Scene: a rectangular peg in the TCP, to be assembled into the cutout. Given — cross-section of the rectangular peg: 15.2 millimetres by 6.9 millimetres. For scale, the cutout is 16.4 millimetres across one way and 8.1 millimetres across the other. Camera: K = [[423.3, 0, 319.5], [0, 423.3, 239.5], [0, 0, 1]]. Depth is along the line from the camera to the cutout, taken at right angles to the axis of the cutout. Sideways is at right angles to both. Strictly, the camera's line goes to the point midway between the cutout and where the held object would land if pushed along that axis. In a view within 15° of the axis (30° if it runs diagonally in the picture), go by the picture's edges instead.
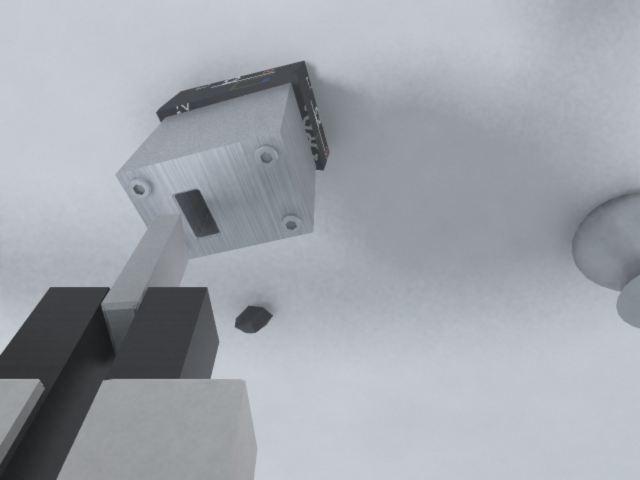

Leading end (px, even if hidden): (173, 237)
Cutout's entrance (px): (197, 215)
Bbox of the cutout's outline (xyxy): [173, 189, 219, 239]
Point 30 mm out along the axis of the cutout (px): (167, 279)
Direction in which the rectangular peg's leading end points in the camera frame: [-0.11, -0.44, 0.89]
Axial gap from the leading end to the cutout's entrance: 10 mm
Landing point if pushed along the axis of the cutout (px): (183, 217)
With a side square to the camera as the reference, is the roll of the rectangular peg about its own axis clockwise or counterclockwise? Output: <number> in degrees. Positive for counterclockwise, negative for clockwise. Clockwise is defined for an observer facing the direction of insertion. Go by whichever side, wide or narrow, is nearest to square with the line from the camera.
30
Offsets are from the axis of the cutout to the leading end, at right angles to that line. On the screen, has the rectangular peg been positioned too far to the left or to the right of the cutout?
It has been positioned too far to the left.
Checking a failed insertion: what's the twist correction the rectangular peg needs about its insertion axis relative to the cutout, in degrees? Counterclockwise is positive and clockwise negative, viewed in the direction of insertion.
15°
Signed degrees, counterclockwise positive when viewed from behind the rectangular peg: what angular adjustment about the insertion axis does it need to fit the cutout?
+15
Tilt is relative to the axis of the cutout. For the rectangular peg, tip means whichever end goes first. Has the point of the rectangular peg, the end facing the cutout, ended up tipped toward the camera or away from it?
Away from it
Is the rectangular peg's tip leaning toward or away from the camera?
It's leaning away from the camera.
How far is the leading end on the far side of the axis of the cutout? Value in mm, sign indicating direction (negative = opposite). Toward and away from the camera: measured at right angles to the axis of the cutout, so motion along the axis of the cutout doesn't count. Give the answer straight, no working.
3
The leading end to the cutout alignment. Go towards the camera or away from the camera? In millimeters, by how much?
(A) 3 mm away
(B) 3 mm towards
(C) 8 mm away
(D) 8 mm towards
B
